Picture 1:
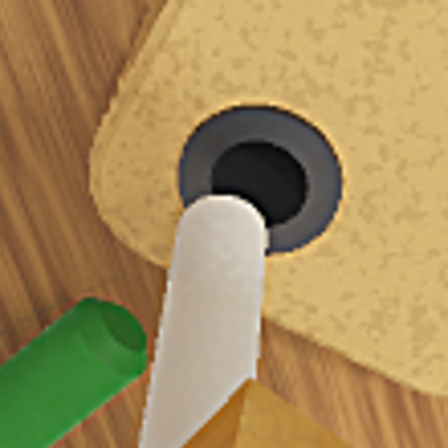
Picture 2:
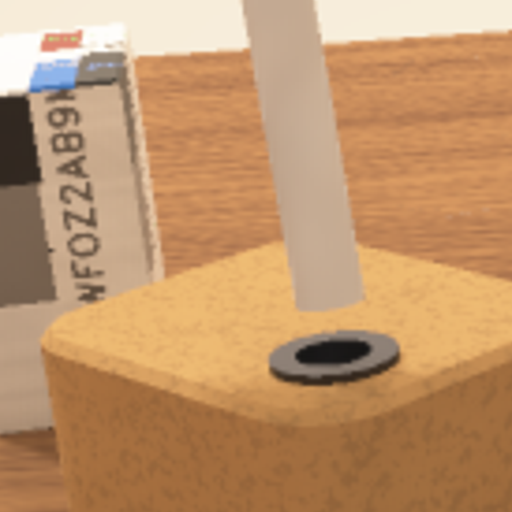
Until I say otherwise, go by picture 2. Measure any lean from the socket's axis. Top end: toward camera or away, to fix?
toward
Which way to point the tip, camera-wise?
Away from the camera.
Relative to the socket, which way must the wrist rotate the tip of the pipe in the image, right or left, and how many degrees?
Left, 3 degrees
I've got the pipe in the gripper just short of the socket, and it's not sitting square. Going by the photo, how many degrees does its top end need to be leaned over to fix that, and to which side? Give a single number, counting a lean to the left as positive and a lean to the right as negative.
-3°
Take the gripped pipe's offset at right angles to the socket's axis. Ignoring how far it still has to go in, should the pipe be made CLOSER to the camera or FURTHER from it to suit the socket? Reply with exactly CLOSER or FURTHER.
FURTHER
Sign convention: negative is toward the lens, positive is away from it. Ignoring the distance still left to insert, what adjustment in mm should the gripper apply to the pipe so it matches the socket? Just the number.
3
